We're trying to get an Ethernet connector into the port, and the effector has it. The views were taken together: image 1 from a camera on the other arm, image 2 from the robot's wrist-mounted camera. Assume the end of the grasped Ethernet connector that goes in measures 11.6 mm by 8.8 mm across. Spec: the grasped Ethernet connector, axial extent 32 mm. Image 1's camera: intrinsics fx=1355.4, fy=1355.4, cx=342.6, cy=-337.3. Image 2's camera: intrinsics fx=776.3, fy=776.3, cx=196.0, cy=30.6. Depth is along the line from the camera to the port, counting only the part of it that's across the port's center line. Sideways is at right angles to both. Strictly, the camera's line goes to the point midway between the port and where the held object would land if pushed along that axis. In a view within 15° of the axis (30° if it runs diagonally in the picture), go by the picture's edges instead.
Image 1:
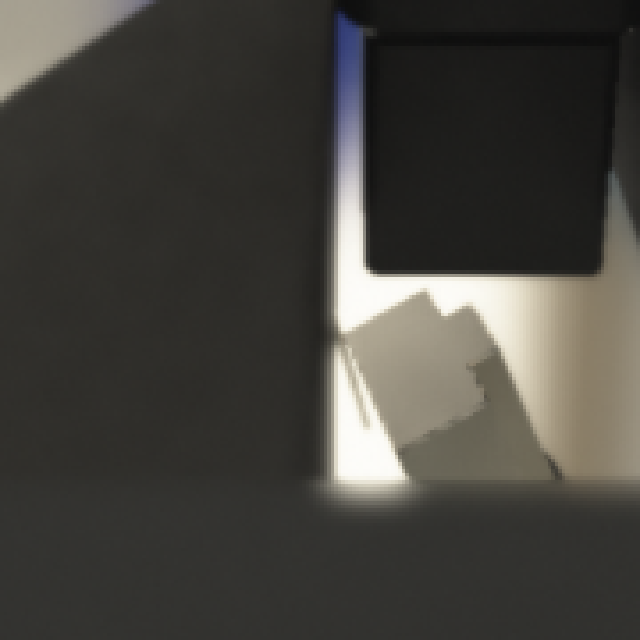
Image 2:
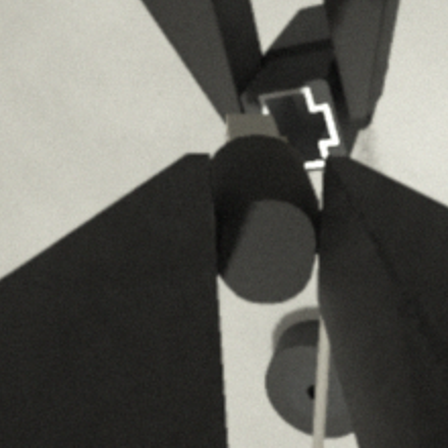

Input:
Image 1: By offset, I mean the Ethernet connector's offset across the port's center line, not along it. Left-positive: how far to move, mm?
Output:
-3.6 mm

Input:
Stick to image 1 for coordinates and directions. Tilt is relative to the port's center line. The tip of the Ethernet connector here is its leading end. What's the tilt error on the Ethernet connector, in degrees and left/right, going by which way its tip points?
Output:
20° left

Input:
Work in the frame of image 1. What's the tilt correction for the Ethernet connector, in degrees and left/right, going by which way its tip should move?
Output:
20° right

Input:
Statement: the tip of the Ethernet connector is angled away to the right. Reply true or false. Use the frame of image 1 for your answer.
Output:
false

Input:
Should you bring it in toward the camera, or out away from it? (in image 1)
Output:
Out away from it

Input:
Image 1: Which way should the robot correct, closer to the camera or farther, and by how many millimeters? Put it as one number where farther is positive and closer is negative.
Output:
+2.7 mm
